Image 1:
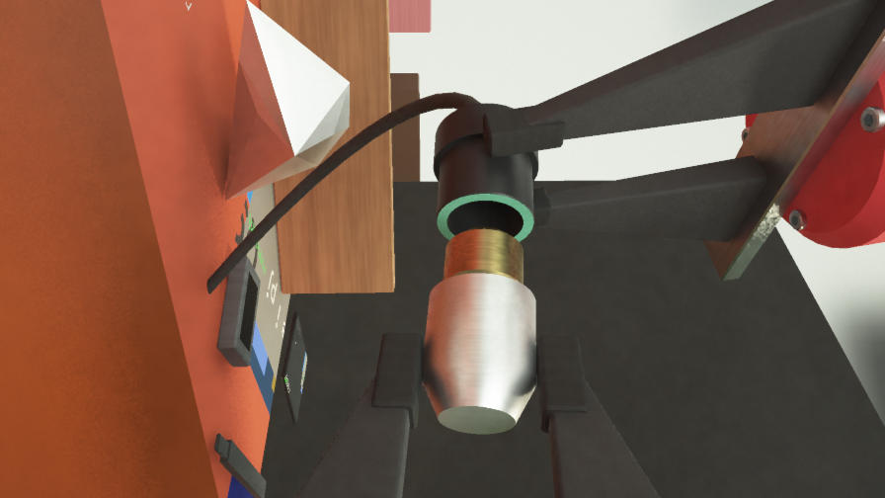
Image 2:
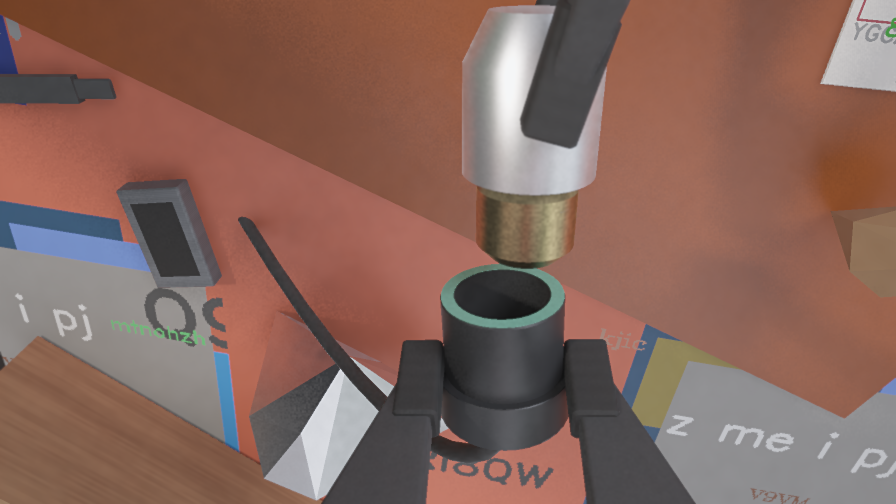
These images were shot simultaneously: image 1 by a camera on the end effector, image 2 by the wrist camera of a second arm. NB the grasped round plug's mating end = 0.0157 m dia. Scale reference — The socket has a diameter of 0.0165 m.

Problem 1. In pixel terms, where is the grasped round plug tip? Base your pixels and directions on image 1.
[484, 243]

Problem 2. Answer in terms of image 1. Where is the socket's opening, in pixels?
[485, 223]

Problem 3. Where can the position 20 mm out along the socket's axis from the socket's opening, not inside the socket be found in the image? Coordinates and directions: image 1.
[484, 306]

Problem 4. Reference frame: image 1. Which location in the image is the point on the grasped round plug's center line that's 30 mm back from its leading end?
[478, 380]

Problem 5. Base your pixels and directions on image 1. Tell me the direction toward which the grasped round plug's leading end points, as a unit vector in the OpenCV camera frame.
[0.08, -0.81, 0.58]

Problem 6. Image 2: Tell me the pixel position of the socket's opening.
[502, 293]

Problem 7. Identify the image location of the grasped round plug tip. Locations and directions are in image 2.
[523, 253]

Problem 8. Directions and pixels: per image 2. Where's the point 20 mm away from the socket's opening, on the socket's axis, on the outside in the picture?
[500, 182]

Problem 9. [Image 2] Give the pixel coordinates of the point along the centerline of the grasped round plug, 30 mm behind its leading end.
[533, 64]

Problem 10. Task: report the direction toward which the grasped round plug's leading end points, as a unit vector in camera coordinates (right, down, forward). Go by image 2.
[0.01, 0.90, 0.43]

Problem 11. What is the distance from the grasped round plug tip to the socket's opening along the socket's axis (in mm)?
7.5 mm

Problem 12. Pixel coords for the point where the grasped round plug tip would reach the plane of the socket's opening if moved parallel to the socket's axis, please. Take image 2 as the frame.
[523, 292]

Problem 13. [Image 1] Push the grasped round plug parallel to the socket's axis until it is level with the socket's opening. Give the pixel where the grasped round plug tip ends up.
[485, 213]

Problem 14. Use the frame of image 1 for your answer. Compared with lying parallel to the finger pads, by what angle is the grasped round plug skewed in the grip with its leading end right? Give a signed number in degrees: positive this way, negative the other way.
2.0

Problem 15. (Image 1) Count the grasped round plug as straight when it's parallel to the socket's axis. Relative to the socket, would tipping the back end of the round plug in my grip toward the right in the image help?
Yes

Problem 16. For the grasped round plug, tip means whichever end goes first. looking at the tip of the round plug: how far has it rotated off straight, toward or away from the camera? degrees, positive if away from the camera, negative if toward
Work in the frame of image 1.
+2.7°

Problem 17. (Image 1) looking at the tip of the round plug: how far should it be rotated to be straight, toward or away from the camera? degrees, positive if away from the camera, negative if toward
-2.7°

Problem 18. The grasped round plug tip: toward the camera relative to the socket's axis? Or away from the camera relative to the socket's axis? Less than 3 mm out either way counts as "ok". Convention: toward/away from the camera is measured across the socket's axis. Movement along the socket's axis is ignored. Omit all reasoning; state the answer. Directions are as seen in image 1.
Toward

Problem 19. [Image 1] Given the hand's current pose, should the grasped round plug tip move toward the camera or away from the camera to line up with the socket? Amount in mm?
Away, 3.6 mm
